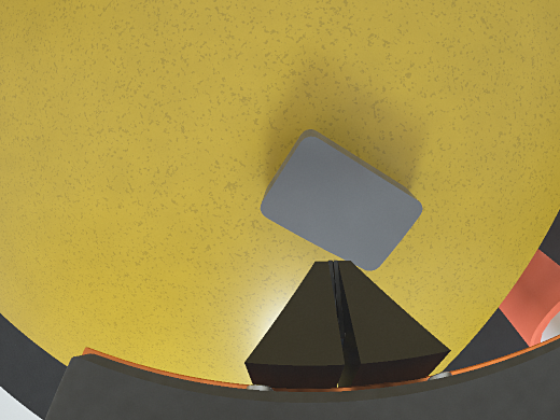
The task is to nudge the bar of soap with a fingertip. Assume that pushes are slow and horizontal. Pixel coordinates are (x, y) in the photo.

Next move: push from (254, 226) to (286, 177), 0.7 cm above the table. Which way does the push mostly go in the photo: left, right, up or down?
up

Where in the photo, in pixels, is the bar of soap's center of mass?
(341, 202)

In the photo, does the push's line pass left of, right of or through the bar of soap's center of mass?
Left of it

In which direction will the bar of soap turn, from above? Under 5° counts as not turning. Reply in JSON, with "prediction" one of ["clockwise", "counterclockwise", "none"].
{"prediction": "clockwise"}
